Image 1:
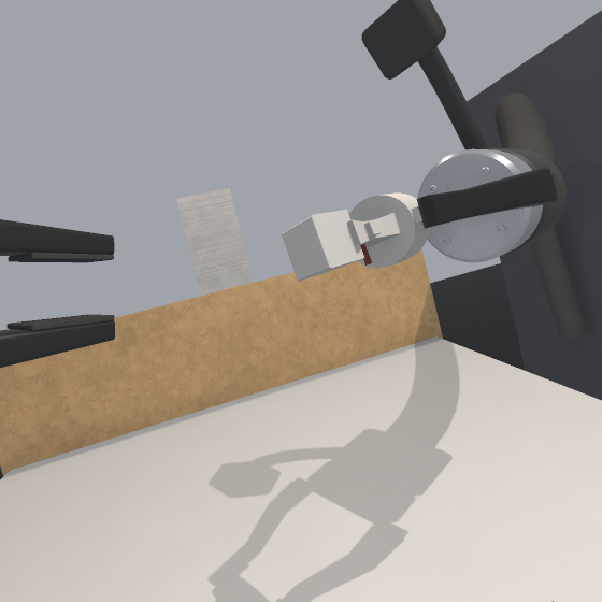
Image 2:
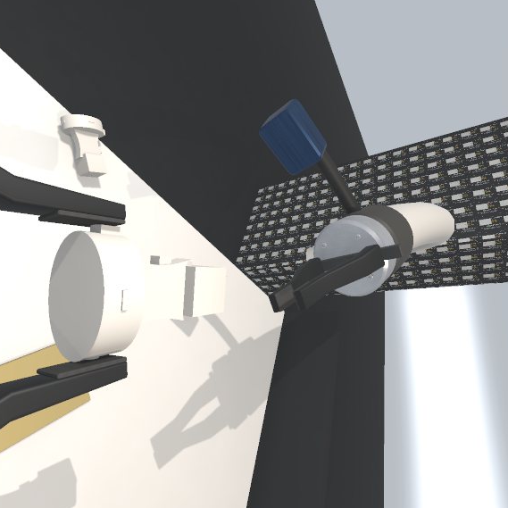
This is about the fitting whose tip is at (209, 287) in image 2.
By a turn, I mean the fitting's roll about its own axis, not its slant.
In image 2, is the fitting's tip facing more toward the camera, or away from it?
Away
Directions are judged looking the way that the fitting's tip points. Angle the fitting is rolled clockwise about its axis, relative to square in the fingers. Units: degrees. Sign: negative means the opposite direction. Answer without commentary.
+7
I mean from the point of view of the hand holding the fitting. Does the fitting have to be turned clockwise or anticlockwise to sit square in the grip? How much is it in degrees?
Anticlockwise, 7°
